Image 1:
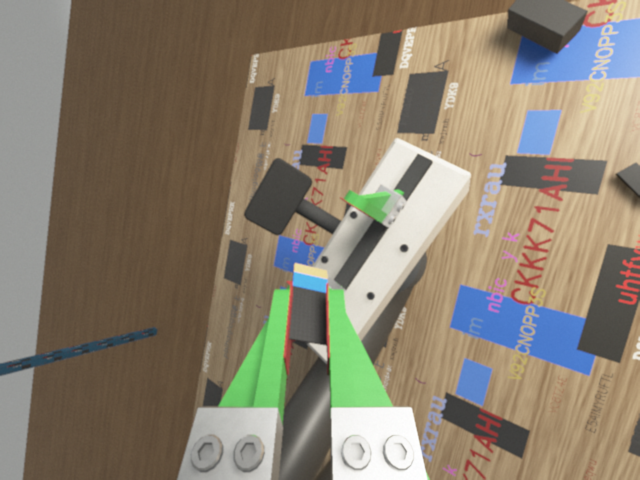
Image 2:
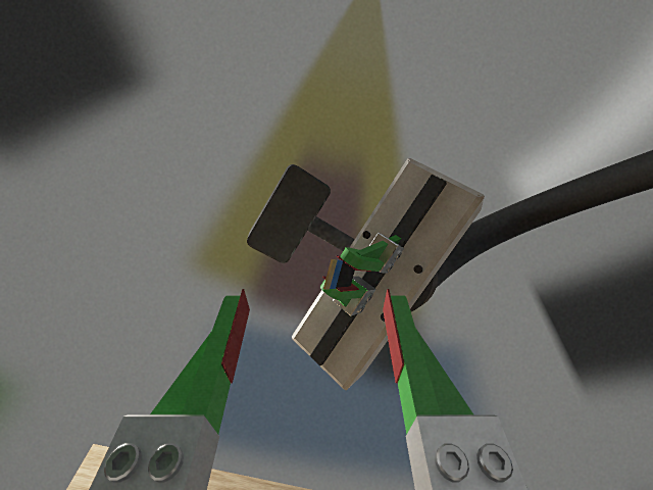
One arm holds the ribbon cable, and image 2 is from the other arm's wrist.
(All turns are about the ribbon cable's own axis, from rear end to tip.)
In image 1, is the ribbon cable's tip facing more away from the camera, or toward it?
Away

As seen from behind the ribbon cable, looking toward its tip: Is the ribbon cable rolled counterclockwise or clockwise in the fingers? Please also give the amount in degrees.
Clockwise, 19°

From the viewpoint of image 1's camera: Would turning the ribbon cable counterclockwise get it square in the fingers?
Yes

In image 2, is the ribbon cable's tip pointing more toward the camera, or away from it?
Toward
